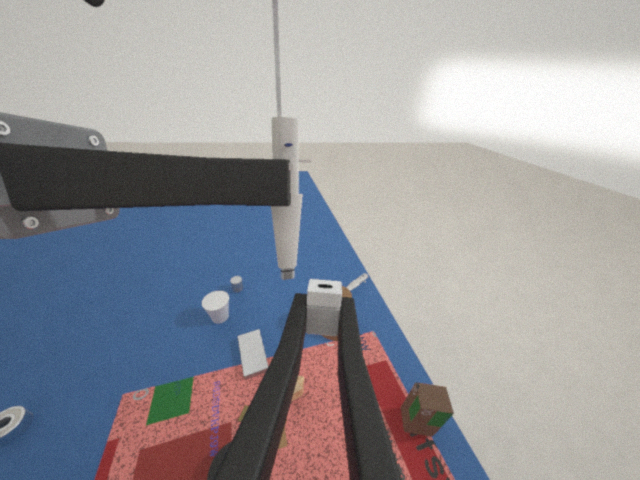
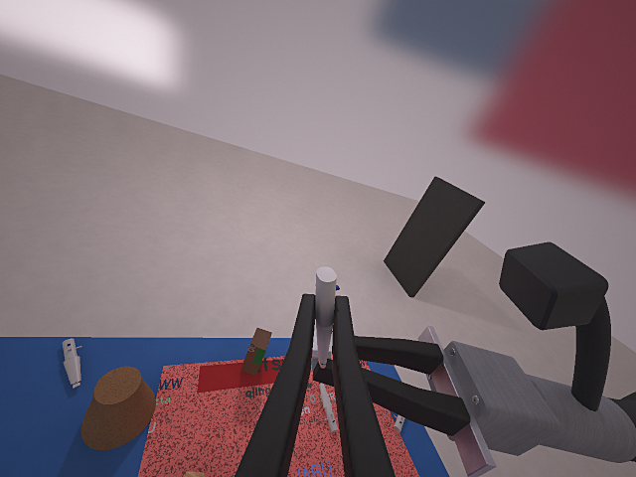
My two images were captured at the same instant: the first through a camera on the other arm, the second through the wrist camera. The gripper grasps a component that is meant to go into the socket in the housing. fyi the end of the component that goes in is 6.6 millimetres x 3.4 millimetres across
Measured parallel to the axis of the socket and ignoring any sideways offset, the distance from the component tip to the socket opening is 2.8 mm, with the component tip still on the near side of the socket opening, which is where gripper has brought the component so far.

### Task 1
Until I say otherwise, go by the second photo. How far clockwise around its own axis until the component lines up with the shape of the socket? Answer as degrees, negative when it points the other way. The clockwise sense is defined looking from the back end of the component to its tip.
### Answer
+24
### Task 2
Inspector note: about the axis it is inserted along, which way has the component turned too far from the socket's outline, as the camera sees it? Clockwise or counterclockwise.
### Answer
counterclockwise
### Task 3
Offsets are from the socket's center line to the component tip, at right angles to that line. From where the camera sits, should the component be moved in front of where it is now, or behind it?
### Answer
behind
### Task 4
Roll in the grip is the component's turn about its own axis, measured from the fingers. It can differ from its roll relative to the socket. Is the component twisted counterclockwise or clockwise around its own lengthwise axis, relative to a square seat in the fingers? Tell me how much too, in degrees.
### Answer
24° counterclockwise
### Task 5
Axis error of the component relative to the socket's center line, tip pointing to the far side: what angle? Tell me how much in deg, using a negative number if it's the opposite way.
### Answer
+2
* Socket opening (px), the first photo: [325, 286]
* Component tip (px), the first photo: [287, 277]
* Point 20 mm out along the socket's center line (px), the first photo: [328, 246]
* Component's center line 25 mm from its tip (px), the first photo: [286, 226]
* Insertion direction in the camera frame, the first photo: [-0.06, 0.95, 0.29]
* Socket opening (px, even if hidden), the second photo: [322, 340]
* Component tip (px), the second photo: [321, 363]
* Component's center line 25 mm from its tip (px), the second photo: [323, 336]
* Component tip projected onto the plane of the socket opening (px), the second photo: [321, 366]
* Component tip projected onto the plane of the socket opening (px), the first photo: [287, 283]
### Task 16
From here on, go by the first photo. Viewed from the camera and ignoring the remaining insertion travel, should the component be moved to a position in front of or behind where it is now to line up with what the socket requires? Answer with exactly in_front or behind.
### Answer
in_front
